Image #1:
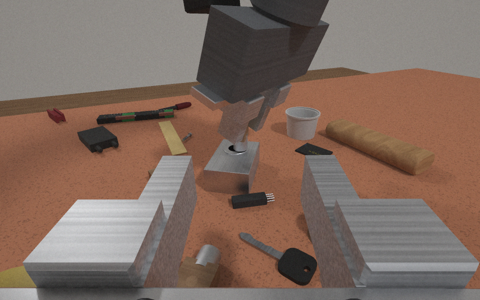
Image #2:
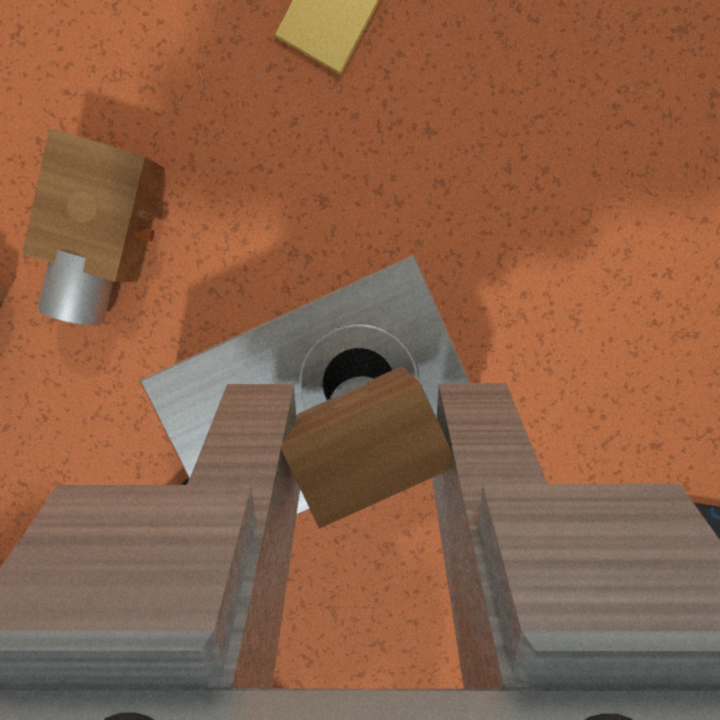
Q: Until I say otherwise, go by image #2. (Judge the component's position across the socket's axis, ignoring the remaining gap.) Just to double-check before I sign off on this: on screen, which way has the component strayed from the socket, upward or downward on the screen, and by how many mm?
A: Downward, 5.0 mm
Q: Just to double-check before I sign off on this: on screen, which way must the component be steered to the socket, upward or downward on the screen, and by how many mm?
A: Upward, 5.0 mm
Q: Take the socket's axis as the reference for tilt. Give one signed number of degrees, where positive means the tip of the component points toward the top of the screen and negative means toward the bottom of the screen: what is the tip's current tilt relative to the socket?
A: -3
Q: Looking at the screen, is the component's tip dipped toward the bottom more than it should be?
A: Yes
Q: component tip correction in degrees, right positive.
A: 2
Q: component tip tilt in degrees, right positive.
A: -2
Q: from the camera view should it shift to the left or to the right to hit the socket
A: to the left
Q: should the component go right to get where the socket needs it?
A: no
